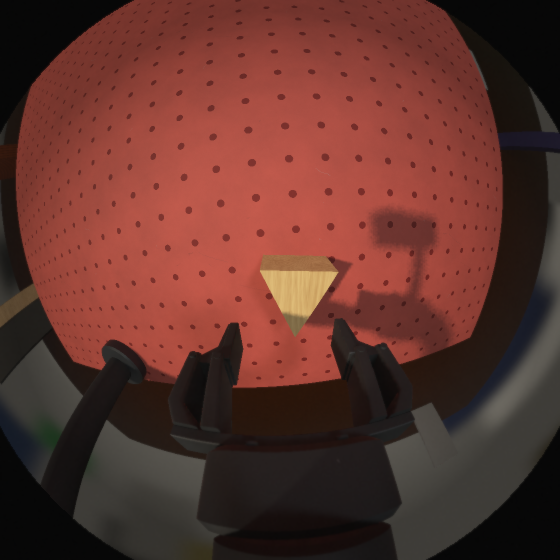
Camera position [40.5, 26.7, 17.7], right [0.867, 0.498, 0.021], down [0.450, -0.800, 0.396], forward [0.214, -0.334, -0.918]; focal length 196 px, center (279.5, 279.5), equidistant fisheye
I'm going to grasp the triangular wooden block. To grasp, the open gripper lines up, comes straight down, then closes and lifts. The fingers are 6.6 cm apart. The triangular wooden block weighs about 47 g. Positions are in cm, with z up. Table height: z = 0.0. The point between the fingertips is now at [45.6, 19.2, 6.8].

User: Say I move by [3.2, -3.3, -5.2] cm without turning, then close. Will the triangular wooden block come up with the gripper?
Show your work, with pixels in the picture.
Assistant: Open fingertips: [263, 337] and [324, 334]
Their height above the table: 1.6 cm
Way in: clear.
Between the pads: nothing. They close 0.9 cm to the side of it.
Answer: No.

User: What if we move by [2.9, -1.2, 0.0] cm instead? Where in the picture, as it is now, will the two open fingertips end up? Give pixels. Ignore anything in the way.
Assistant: [268, 360] and [349, 354]

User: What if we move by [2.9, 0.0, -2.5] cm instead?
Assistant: [276, 331] and [350, 326]

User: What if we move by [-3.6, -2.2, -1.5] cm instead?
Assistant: [195, 323] and [274, 323]

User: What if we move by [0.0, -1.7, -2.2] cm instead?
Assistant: [237, 332] and [314, 330]
